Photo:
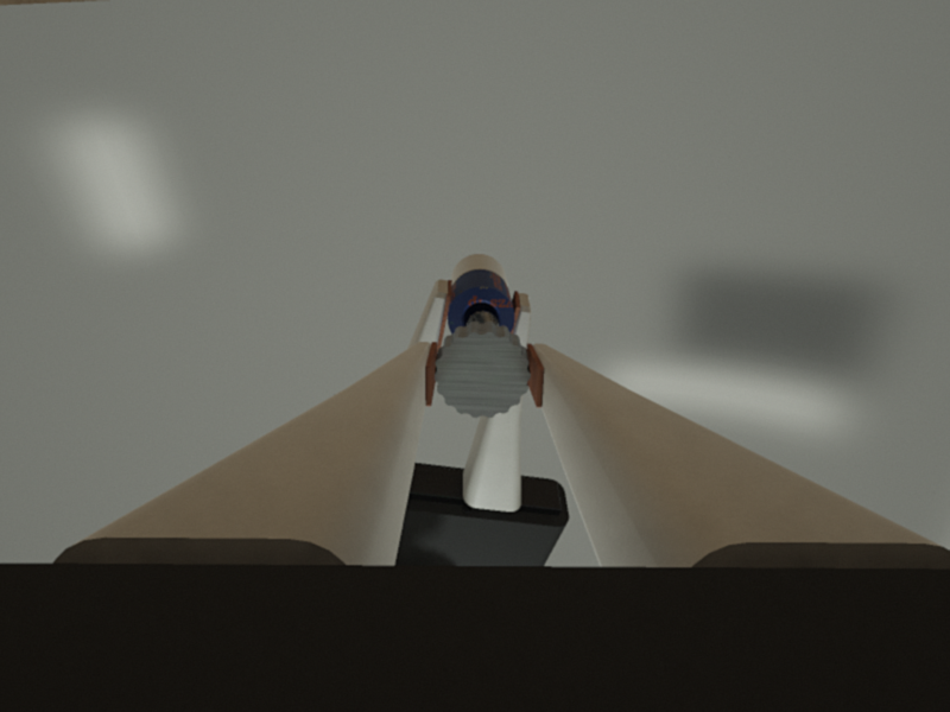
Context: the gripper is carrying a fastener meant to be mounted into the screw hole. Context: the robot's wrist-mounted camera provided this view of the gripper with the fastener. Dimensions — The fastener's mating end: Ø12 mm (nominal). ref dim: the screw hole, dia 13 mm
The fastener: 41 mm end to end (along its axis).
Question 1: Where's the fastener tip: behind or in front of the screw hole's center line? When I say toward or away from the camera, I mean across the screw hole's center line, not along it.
behind
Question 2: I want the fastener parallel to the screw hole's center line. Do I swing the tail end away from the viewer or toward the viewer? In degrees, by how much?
0°
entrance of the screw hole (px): x=481, y=319
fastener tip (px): x=482, y=325
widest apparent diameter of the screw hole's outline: 35 px
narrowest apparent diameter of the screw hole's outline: 33 px
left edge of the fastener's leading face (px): x=467, y=326
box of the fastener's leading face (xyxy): [467, 311, 498, 340]
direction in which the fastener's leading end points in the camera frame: [0.02, -0.42, 0.91]
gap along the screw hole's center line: 2.9 mm
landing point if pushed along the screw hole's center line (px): x=482, y=323
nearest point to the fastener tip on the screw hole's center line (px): x=481, y=322
